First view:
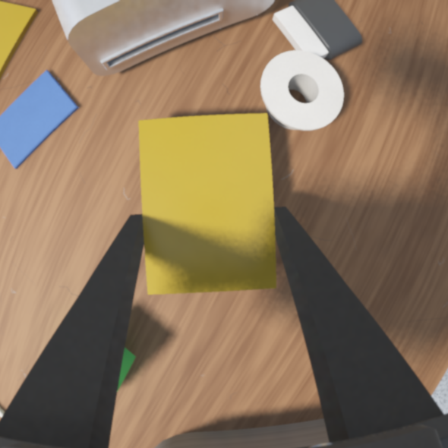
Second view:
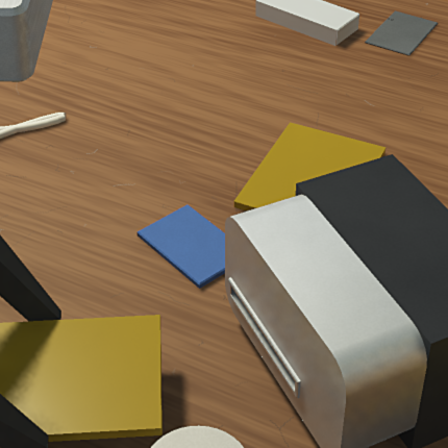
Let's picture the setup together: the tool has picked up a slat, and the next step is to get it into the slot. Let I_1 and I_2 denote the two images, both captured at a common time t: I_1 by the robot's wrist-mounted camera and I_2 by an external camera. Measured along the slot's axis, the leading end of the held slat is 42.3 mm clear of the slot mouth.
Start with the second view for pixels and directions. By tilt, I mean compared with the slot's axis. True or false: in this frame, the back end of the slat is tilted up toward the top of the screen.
True
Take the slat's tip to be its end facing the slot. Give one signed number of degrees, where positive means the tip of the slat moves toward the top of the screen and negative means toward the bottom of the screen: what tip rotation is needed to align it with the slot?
17
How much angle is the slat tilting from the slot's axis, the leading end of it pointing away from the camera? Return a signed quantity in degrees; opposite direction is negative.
-14
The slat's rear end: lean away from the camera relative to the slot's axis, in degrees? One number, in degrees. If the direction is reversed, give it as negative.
14
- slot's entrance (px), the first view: (163, 38)
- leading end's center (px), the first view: (202, 116)
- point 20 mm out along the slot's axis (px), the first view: (181, 73)
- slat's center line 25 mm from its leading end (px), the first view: (206, 174)
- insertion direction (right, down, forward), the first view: [-0.42, -0.91, -0.02]
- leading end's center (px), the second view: (161, 371)
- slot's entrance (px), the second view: (260, 335)
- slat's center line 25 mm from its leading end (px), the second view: (95, 375)
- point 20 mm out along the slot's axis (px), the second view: (214, 352)
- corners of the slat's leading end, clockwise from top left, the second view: (160, 314), (161, 321), (161, 435), (161, 428)
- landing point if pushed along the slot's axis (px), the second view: (260, 335)
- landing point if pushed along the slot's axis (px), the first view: (163, 39)
